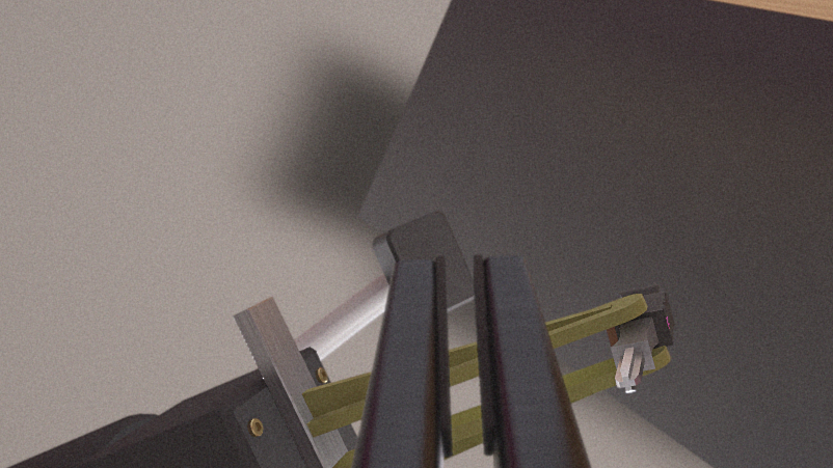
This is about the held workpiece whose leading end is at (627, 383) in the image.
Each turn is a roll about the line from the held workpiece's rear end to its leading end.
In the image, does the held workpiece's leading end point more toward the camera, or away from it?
Toward

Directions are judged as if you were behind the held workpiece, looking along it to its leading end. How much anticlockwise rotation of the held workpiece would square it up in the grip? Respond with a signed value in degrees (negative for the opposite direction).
-9
